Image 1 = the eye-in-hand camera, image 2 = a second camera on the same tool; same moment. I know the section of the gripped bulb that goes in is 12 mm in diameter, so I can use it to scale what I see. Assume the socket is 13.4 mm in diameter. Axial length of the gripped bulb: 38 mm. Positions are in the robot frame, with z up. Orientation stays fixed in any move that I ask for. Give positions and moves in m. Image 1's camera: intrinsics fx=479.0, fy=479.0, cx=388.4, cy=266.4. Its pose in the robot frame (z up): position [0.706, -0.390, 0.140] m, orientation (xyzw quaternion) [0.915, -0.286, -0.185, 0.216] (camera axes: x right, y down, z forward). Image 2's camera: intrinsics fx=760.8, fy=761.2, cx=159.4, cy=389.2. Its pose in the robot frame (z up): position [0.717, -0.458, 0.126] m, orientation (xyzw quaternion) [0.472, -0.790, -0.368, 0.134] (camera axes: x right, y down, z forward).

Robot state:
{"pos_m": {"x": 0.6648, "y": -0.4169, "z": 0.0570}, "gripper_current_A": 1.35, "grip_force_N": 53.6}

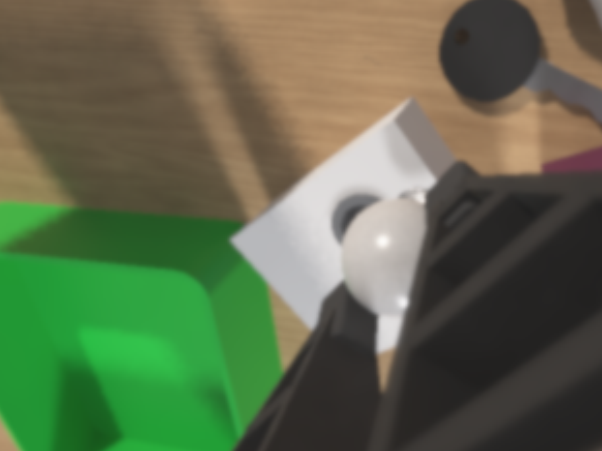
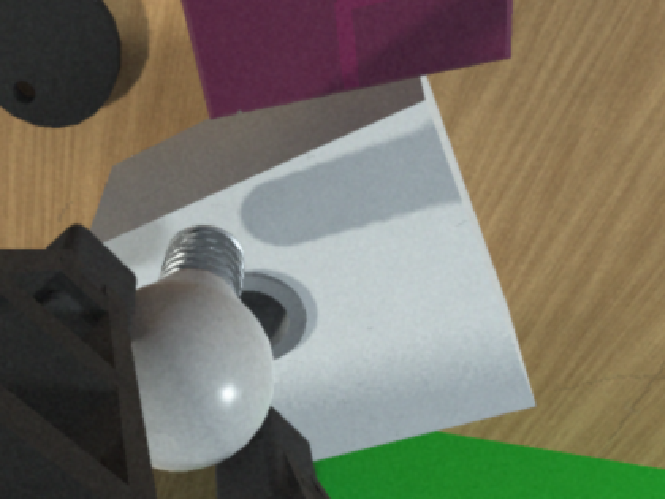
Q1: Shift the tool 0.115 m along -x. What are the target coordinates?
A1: {"x": 0.5498, "y": -0.4169, "z": 0.0570}
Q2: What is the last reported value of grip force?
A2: 53.6 N
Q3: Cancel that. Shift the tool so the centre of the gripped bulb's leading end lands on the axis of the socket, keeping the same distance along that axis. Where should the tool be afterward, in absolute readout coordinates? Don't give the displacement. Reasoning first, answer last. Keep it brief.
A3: Now at {"x": 0.6648, "y": -0.4169, "z": 0.0570}
Move by {"x": -0.0172, "y": 0.0021, "z": 0.0000}
x: 0.6648 - 0.0172 = 0.6476
y: -0.4169 + 0.0021 = -0.4148
z: 0.0570 + 0.0000 = 0.0570
So: {"x": 0.6476, "y": -0.4148, "z": 0.0570}
